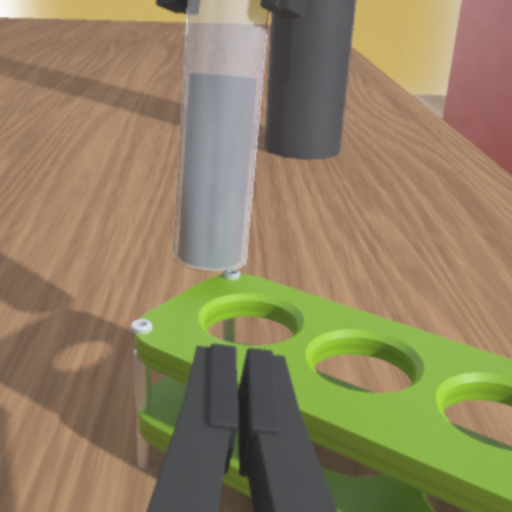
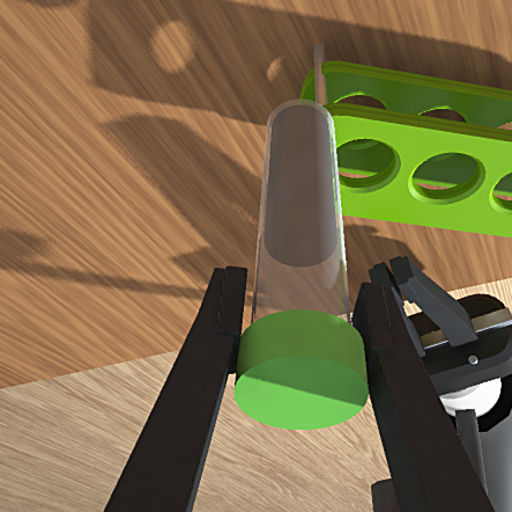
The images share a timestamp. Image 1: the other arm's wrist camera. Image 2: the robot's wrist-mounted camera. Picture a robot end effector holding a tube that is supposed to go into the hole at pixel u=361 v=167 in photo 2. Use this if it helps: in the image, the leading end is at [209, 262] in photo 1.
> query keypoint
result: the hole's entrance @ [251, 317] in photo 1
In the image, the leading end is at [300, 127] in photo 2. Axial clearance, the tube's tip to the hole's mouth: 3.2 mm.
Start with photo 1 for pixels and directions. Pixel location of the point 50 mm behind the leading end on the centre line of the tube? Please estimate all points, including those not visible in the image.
[220, 118]
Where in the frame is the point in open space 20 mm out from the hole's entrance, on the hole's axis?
[254, 259]
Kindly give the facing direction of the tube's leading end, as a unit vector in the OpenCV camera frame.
[-0.08, 0.95, 0.29]
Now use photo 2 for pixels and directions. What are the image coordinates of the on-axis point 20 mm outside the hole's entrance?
[365, 202]
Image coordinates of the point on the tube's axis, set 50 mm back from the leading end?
[300, 211]
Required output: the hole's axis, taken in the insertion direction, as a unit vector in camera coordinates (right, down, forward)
[0.00, -0.76, 0.65]
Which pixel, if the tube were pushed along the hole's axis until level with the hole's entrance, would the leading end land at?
[300, 121]
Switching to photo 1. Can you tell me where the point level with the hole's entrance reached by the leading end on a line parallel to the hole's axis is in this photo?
[208, 270]
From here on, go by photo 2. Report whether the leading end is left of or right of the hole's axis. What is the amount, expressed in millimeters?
Left, 23.7 mm
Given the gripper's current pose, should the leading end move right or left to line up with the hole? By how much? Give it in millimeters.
Right, 23.7 mm
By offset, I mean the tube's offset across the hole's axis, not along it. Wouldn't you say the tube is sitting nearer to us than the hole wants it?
Yes
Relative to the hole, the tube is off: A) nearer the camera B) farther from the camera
A
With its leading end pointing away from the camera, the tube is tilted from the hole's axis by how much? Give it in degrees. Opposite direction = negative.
8.7
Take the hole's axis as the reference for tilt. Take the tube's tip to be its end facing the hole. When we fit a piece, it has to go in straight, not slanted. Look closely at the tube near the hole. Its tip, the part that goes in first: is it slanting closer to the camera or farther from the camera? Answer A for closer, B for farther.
B
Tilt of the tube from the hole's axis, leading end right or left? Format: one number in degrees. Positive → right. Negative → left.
-0.4
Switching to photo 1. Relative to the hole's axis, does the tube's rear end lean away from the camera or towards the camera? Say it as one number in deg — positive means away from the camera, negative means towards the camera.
8.2
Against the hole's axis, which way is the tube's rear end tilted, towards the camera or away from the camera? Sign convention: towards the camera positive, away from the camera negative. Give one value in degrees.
-8.2
